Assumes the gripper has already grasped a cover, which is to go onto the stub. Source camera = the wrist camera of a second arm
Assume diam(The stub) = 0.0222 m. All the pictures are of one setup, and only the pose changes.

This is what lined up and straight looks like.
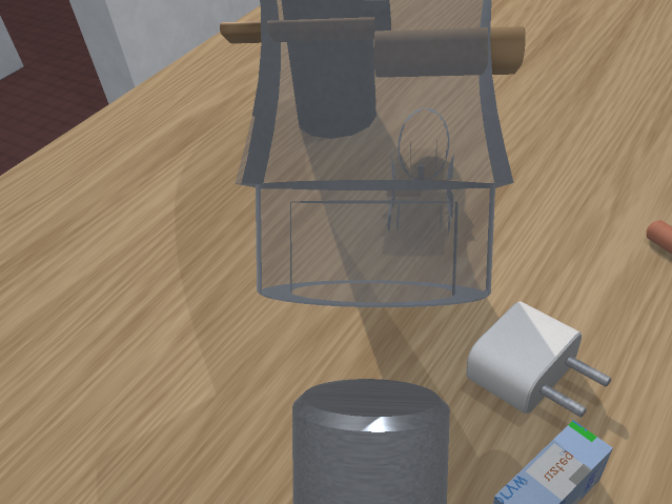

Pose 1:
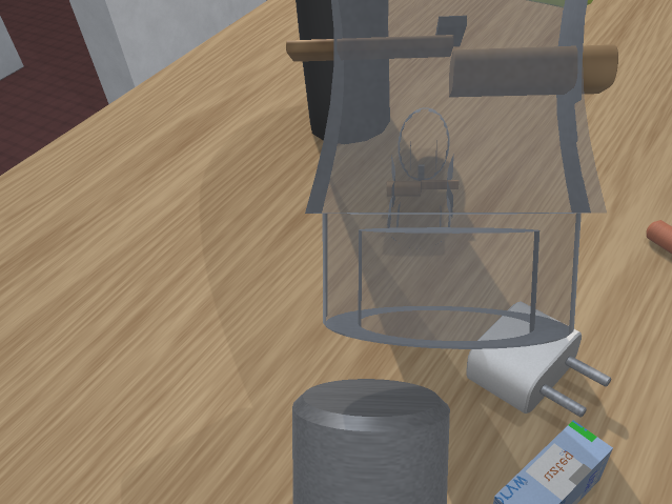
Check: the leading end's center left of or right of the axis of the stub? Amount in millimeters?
9.7 mm right

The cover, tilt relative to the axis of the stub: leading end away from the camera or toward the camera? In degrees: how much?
1° away
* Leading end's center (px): (444, 323)

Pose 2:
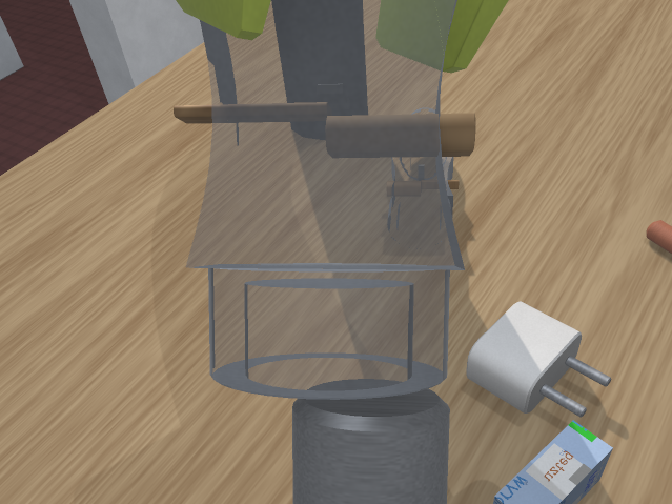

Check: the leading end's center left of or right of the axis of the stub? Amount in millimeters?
5.9 mm left

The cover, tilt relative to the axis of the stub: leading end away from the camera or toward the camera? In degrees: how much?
3° toward
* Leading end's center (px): (328, 372)

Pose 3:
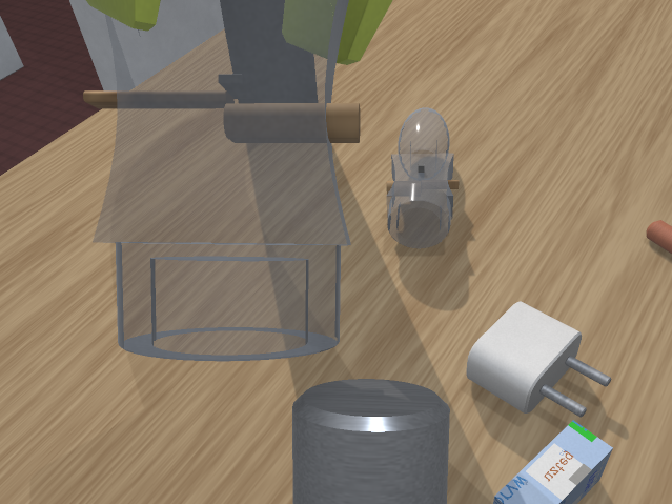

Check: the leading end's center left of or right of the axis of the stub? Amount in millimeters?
20.0 mm left

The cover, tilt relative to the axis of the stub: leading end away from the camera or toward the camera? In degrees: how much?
2° toward
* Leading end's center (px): (231, 341)

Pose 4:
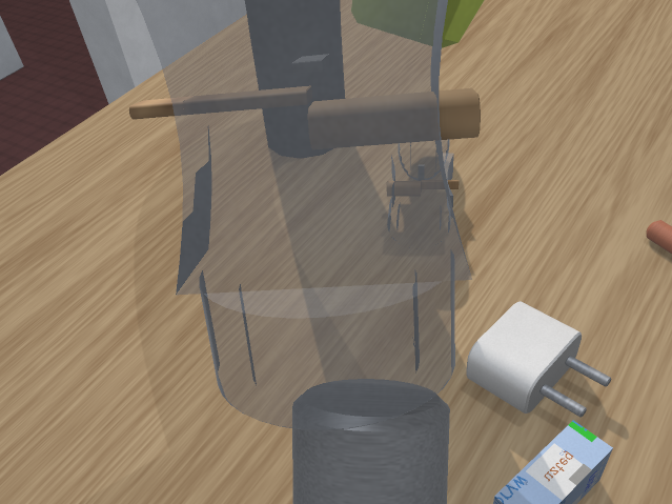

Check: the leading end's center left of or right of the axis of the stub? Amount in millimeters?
4.9 mm left

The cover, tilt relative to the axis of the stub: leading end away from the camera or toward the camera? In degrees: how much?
17° away
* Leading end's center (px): (335, 361)

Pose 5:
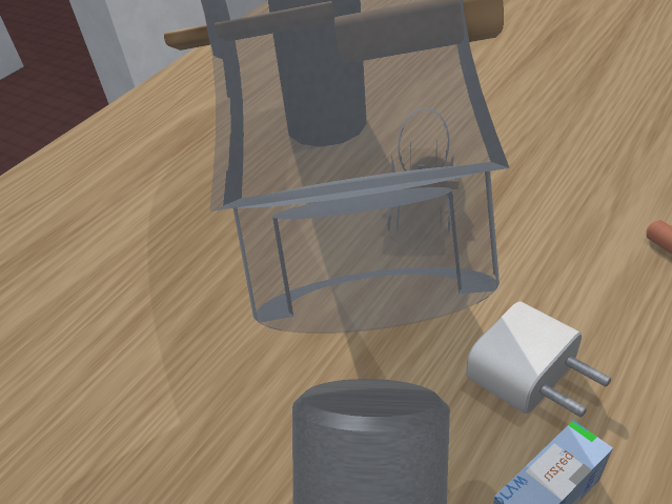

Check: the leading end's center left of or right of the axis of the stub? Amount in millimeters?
0.2 mm right

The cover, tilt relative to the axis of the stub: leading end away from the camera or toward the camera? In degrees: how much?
7° away
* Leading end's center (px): (373, 295)

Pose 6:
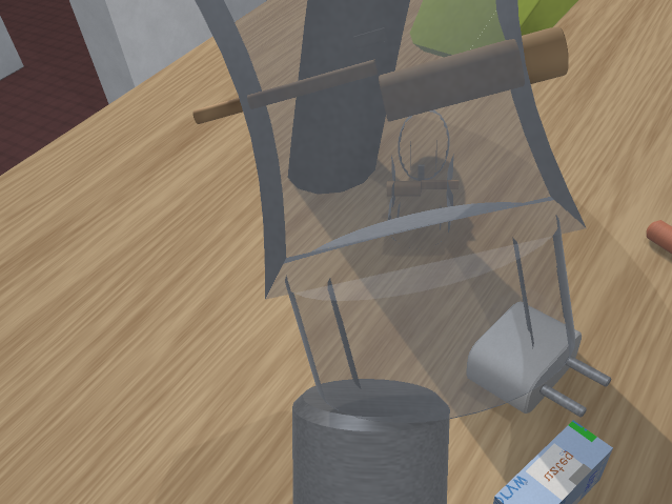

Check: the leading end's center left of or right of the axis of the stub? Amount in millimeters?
8.9 mm right

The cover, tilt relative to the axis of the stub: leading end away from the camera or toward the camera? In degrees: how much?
14° away
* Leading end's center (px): (439, 353)

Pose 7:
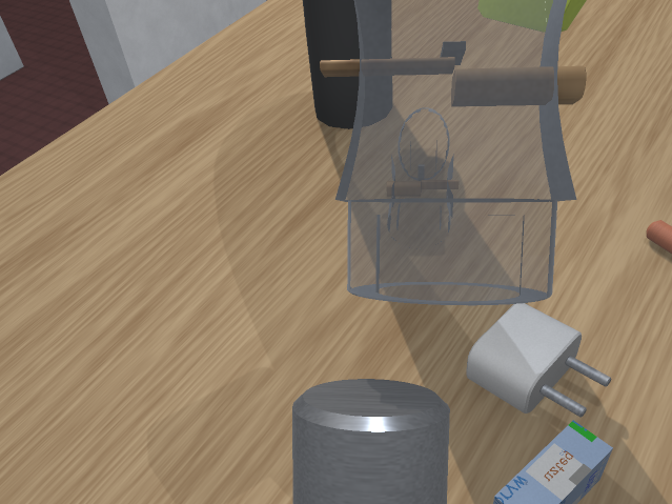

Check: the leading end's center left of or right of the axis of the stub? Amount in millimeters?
10.9 mm right

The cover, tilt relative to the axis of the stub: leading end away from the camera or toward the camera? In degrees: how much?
0°
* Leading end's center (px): (446, 291)
